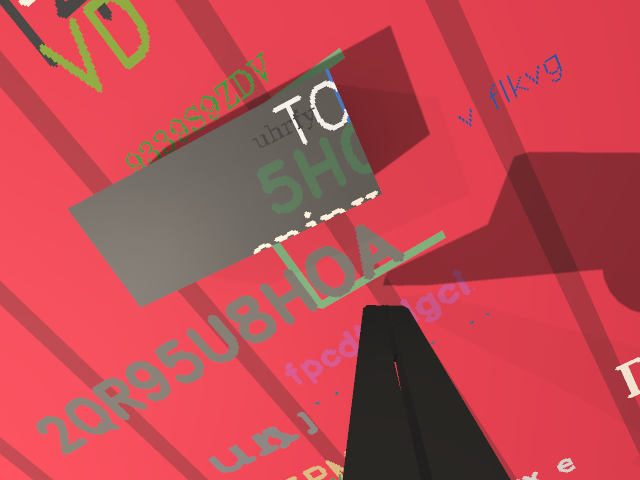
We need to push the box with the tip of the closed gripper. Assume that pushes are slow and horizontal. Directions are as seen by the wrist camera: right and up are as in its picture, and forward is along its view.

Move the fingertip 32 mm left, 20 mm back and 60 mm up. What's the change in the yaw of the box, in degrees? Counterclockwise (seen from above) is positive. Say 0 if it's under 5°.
50

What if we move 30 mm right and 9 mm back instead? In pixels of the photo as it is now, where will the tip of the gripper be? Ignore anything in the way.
[495, 315]

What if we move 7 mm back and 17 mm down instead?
[388, 374]
